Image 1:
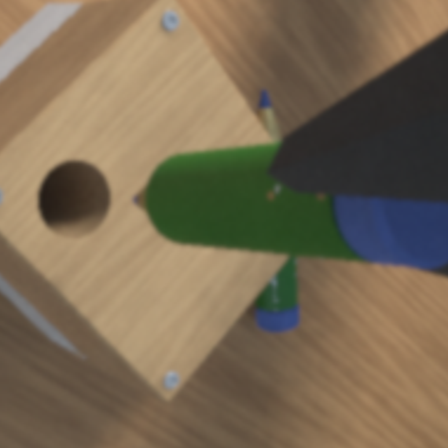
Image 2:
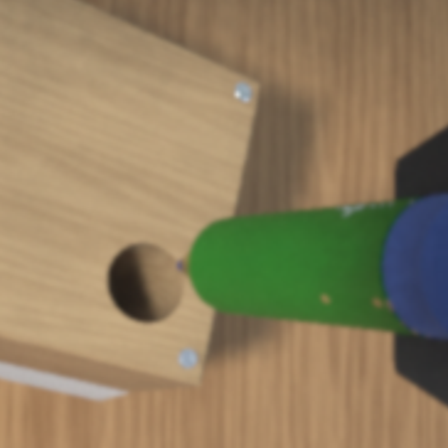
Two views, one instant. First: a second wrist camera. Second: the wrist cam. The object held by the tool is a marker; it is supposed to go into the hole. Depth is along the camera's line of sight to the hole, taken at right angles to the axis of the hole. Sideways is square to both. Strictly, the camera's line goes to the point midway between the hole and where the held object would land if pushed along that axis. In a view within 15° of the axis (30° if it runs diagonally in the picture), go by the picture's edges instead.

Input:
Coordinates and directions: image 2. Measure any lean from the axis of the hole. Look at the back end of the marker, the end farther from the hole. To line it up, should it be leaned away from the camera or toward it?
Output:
Away
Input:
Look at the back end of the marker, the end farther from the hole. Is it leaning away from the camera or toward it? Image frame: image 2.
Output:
Toward it
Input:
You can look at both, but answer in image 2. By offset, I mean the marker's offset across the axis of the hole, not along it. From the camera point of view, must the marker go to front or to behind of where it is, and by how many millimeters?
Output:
To behind, 3.2 mm
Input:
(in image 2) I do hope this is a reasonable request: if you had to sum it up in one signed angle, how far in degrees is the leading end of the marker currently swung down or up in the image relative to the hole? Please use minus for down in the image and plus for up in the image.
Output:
+8°
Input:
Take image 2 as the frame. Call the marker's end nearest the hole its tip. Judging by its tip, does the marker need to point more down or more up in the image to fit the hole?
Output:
down
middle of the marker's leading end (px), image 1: x=136, y=199
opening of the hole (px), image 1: x=75, y=199
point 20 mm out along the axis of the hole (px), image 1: x=112, y=208
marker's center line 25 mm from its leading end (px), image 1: x=185, y=199
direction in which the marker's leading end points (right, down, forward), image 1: [-0.51, -0.06, 0.86]
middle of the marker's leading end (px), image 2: x=180, y=265
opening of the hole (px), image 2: x=146, y=282
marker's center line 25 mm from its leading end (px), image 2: x=231, y=265
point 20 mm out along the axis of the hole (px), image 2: x=180, y=270
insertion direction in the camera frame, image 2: [-0.55, 0.10, 0.83]
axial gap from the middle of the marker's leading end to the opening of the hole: 27.9 mm
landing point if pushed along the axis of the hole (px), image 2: x=132, y=282
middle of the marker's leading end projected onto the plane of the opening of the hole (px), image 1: x=81, y=187
